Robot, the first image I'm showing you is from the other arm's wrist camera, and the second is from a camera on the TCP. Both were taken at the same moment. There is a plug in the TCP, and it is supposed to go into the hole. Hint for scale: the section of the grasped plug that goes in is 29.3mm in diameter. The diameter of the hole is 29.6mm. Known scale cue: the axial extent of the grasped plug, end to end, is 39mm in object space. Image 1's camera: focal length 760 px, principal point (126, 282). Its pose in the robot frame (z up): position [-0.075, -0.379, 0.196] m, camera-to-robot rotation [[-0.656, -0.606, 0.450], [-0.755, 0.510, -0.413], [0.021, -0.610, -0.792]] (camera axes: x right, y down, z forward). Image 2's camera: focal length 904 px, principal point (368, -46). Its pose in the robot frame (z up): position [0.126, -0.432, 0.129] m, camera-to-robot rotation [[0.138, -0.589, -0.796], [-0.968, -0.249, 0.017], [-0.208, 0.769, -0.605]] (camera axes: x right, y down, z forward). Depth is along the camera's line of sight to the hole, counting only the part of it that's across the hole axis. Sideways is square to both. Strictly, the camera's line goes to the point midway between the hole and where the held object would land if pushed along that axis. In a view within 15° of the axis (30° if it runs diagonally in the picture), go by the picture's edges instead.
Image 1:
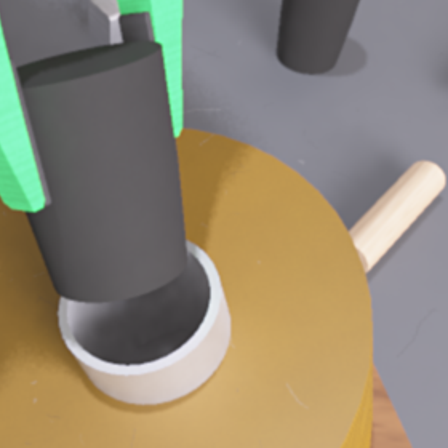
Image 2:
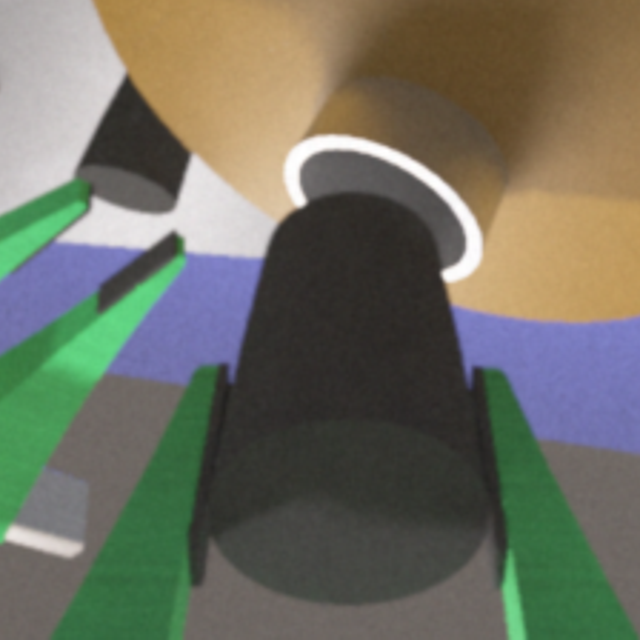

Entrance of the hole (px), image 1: (137, 299)
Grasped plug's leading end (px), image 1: (120, 269)
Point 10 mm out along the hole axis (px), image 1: (124, 271)
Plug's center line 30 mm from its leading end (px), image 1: (84, 115)
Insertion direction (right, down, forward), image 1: [0.26, 0.55, 0.80]
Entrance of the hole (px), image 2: (379, 212)
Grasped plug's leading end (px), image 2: (352, 261)
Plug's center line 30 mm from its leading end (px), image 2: (349, 445)
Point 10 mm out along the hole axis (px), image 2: (352, 265)
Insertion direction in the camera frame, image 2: [0.42, -0.59, 0.69]
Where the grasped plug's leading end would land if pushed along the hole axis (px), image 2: (379, 208)
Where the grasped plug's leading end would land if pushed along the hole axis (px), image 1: (133, 297)
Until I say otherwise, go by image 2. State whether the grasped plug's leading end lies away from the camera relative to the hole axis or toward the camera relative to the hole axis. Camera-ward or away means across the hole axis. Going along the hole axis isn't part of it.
Toward
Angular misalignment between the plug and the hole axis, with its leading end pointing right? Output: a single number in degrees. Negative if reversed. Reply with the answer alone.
-18.7
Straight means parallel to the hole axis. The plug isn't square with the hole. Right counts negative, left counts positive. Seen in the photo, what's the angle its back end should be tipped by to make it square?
18.7°
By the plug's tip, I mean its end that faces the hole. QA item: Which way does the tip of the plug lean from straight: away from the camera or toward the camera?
The tip leans 23.5° away from the camera.
